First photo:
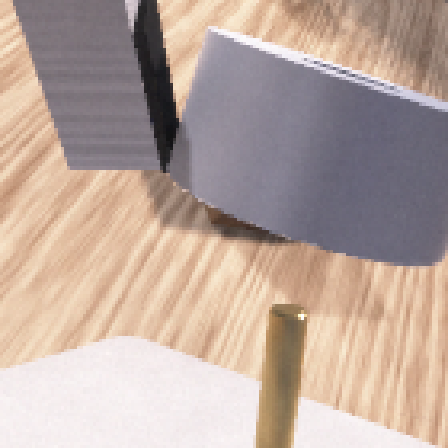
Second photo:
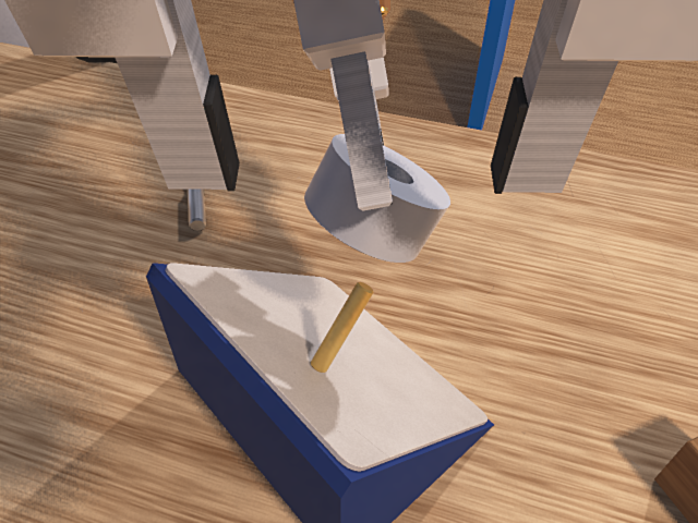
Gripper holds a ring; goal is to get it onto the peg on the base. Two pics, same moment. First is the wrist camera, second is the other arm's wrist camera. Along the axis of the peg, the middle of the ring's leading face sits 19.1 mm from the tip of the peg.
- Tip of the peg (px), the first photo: (289, 308)
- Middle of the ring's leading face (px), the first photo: (307, 211)
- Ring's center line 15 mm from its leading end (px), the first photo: (338, 115)
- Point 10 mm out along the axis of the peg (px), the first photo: (295, 251)
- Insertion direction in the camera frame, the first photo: [-0.11, 0.96, 0.27]
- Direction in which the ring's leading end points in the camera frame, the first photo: [-0.31, 0.92, 0.26]
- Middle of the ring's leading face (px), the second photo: (362, 222)
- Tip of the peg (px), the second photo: (365, 286)
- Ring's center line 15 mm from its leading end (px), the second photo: (383, 186)
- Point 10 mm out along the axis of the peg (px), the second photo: (380, 262)
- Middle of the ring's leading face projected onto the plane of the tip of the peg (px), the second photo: (335, 270)
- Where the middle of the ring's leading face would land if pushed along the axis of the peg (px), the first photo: (293, 332)
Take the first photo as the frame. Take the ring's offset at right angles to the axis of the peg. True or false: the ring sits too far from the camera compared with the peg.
False
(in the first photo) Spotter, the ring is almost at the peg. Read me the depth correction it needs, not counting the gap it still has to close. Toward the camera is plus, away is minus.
-12.0 mm
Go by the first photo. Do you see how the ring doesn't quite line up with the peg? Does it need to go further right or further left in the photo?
It needs to go further left.
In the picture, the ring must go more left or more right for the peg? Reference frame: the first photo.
More left
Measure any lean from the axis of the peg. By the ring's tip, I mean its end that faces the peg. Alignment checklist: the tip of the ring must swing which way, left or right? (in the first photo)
right
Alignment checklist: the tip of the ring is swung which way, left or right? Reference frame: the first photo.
left
